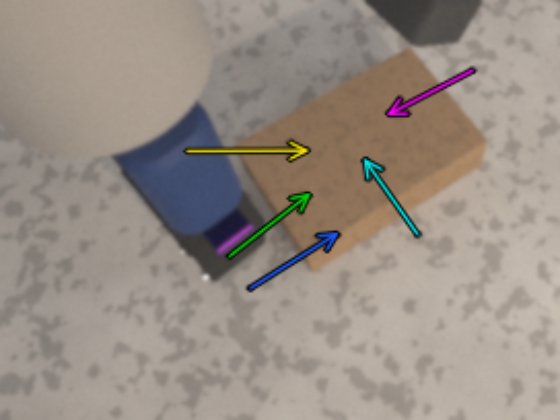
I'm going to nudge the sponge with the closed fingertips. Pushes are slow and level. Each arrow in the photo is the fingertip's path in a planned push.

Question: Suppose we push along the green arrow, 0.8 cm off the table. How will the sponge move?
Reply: It slides along with almost no turn.
